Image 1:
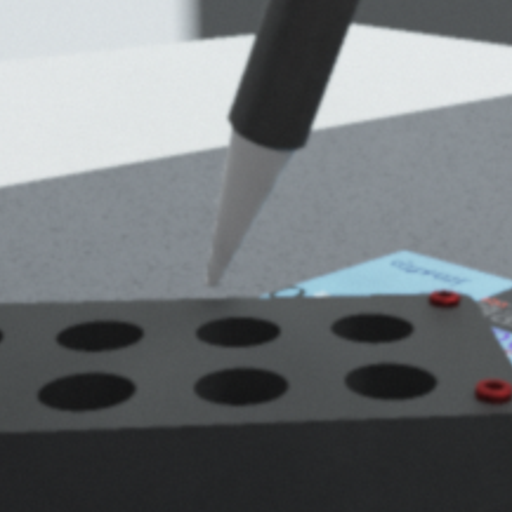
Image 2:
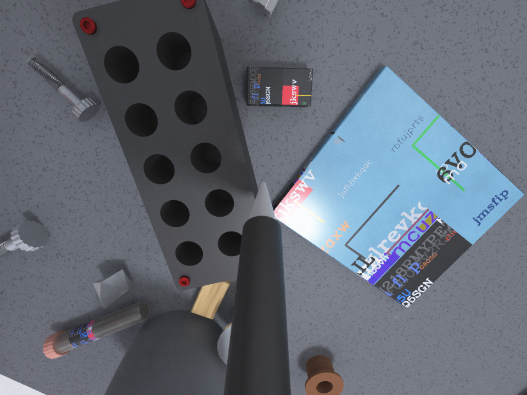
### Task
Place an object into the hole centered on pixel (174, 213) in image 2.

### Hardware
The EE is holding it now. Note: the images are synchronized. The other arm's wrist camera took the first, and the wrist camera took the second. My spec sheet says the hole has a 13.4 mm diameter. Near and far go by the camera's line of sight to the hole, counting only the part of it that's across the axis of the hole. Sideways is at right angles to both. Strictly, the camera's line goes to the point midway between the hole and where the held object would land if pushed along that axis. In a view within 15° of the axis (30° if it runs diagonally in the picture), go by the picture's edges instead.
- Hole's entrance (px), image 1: (241, 386)
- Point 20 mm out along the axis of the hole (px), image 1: (239, 250)
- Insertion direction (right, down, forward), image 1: [-0.02, 0.96, 0.29]
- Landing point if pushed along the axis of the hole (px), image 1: (211, 287)
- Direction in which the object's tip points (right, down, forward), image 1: [-0.36, 0.87, 0.35]
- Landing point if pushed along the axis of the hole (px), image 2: (263, 183)

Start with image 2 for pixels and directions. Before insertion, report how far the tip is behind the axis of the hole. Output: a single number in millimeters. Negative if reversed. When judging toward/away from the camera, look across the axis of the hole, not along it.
-30.4

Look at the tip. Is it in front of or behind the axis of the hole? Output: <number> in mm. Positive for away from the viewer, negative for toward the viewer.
-30.4
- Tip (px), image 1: (211, 284)
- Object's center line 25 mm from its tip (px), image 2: (262, 221)

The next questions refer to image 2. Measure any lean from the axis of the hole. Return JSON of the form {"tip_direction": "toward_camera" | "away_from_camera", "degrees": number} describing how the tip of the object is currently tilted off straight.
{"tip_direction": "toward_camera", "degrees": 19.3}

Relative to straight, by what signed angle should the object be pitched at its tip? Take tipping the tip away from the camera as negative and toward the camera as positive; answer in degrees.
-19.3°
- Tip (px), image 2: (263, 183)

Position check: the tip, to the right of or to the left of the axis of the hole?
Right

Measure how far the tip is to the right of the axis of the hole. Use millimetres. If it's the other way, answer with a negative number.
30.4
